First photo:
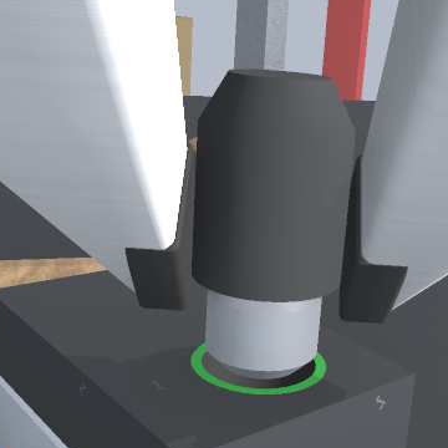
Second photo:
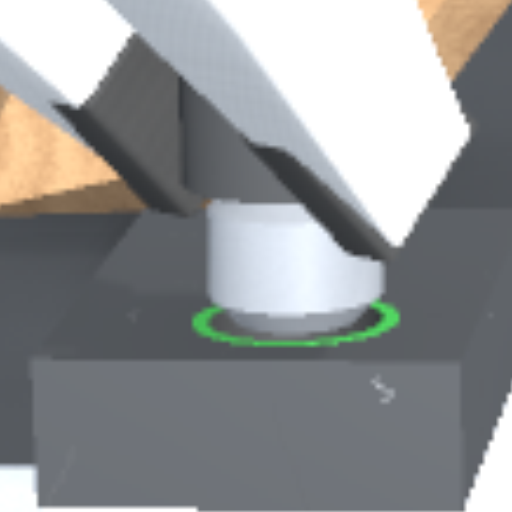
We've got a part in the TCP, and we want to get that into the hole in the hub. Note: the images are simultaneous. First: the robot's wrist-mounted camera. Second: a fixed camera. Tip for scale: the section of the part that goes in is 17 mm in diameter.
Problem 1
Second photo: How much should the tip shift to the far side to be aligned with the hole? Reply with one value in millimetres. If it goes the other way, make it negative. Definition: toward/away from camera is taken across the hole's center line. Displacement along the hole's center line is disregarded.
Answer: 0
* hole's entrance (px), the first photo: [258, 361]
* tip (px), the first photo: [260, 360]
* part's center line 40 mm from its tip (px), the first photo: [279, 97]
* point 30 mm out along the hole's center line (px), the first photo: [272, 169]
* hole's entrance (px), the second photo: [295, 319]
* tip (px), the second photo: [296, 318]
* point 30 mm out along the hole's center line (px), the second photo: [288, 17]
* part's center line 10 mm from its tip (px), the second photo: [294, 219]
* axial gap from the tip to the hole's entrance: 0 mm
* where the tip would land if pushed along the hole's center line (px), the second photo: [296, 320]
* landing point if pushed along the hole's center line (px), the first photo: [260, 361]
